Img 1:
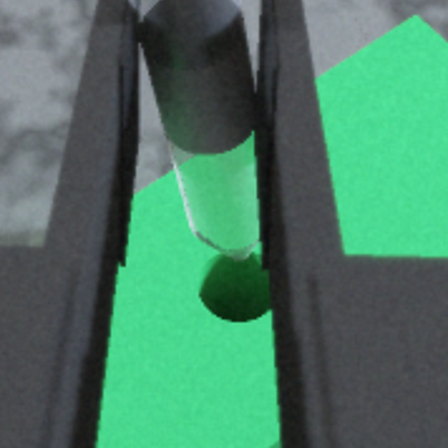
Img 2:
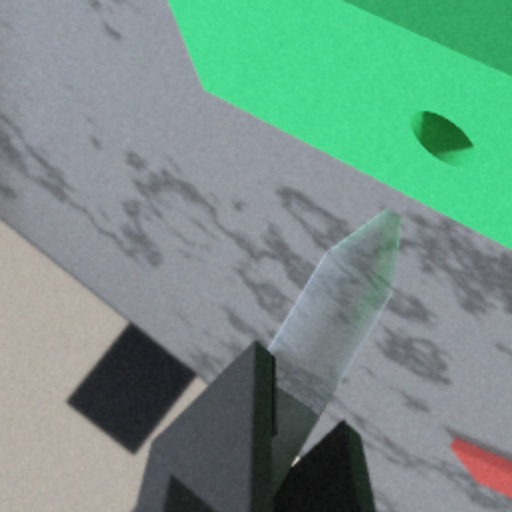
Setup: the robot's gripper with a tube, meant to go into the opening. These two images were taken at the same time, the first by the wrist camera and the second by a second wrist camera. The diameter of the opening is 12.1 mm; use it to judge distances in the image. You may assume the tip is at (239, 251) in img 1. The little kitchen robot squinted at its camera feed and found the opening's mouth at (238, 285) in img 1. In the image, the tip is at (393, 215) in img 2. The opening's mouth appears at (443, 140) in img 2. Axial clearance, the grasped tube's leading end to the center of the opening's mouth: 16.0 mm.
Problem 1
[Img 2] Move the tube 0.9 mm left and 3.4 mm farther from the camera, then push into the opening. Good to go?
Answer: Not yet. Swing the tube's rear end 6.8° left and 2.3° closer to the camera, pivoting on its tip. Then make that move, and guide it straight in.
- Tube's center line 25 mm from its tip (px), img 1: (217, 147)
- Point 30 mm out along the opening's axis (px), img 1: (241, 173)
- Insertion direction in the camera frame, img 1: [0.01, 0.63, 0.78]
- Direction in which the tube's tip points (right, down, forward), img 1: [0.13, 0.63, 0.76]
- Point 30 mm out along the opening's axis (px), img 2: (327, 289)
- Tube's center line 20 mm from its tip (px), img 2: (325, 329)
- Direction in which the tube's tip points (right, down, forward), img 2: [0.51, -0.85, 0.12]
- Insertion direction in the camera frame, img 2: [0.60, -0.78, 0.16]
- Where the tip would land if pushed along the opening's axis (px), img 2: (454, 135)
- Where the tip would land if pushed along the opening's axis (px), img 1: (238, 306)

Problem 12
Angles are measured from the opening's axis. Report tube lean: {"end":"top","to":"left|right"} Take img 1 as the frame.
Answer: {"end":"top","to":"left"}
